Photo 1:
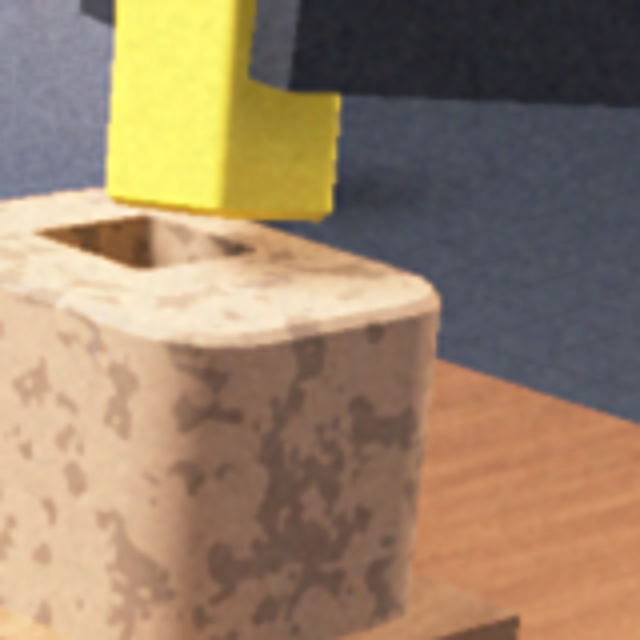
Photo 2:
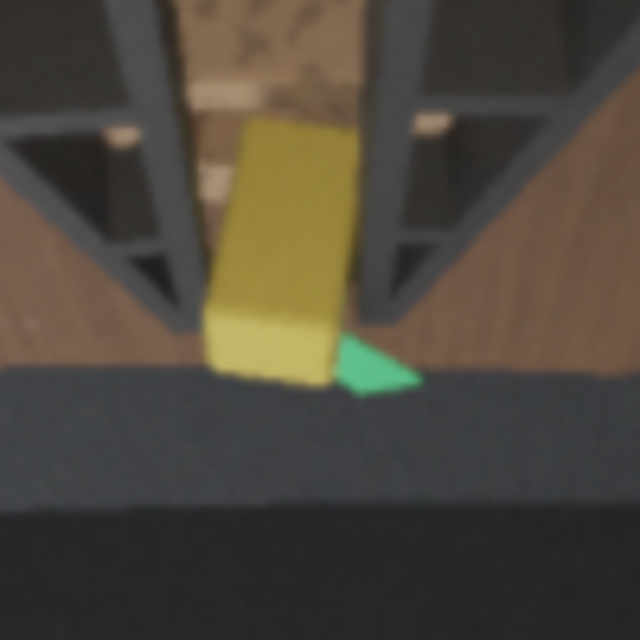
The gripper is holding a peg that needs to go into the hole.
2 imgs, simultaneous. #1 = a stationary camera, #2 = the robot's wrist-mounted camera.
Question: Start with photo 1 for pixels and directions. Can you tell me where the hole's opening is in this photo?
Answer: (144, 241)
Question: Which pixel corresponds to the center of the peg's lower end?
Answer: (218, 213)
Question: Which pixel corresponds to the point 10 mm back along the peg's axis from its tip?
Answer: (226, 97)
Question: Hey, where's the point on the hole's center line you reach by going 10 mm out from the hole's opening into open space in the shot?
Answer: (152, 129)
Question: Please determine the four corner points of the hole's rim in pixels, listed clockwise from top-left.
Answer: (24, 232), (148, 213), (264, 251), (140, 271)
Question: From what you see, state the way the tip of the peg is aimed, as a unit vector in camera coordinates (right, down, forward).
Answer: [-0.08, 0.96, 0.26]
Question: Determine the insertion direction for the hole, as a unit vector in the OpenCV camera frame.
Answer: [-0.08, 0.90, 0.43]
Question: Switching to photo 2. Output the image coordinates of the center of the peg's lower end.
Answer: (307, 154)
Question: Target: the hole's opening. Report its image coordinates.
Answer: (256, 138)
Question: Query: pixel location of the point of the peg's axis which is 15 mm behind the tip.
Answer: (287, 257)
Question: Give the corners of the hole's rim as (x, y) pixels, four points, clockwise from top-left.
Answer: (189, 108), (318, 109), (318, 166), (198, 165)
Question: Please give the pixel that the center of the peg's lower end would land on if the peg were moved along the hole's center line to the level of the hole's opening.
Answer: (307, 128)
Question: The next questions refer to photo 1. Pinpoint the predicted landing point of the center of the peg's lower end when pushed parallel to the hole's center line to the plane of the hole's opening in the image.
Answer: (214, 254)
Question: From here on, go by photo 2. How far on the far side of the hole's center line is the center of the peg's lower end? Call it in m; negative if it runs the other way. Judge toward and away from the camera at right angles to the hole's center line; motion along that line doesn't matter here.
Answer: -0.003
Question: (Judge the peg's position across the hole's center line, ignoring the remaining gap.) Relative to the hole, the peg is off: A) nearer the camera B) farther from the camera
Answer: A
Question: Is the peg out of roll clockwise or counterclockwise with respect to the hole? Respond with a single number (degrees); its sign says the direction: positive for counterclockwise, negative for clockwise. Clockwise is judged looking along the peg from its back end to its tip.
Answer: 0
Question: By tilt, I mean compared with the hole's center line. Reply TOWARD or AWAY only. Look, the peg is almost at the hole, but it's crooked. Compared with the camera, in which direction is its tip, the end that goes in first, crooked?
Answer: AWAY
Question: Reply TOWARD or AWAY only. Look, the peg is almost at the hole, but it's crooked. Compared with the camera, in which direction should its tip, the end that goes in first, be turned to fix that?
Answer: TOWARD
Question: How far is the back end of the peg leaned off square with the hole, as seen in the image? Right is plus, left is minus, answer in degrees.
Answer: -8°
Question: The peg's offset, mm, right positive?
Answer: 6 mm
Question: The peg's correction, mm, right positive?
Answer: -6 mm
